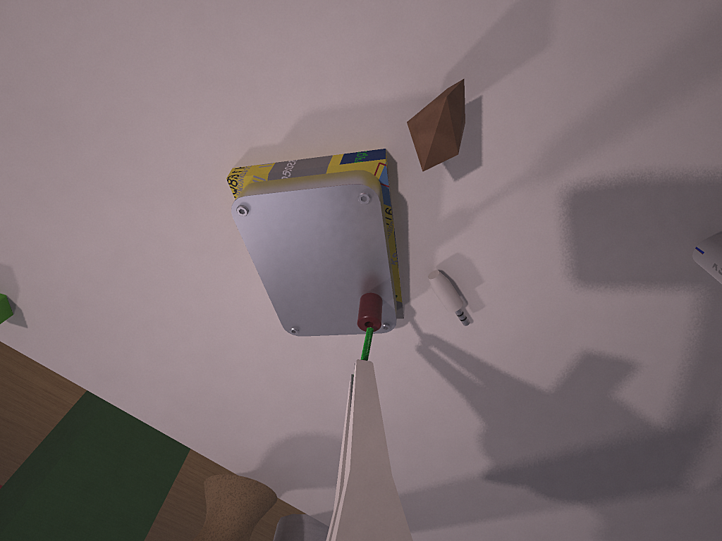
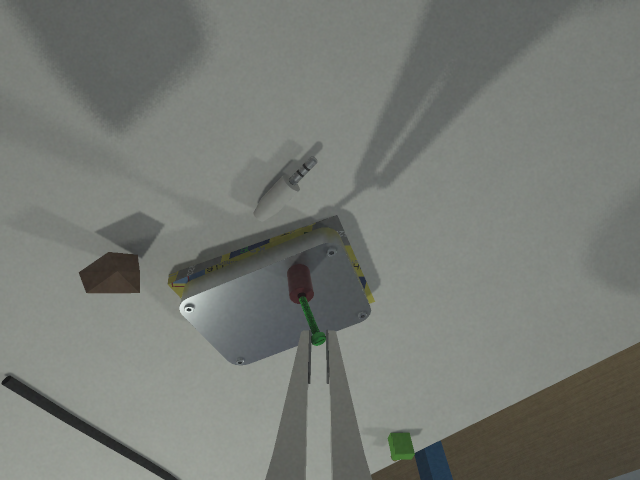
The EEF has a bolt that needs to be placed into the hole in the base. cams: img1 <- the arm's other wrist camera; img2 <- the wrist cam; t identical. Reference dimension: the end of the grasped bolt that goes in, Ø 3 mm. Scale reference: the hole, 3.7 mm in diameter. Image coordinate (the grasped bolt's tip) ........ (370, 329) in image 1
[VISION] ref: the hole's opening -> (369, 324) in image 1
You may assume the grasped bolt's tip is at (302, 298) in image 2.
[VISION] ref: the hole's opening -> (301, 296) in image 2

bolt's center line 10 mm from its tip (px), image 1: (366, 350)
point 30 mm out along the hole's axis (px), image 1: (363, 389)
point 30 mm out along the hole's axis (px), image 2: (311, 358)
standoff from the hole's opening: 2.1 mm
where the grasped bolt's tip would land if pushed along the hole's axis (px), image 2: (301, 294)
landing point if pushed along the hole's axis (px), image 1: (370, 325)
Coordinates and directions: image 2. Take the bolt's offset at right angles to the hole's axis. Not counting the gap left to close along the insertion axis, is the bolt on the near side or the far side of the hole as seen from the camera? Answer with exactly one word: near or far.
near
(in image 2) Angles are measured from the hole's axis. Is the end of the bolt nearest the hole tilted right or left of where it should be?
left
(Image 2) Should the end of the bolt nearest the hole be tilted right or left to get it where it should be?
right
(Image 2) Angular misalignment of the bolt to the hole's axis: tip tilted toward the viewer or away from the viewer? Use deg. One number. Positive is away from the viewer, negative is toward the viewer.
-5
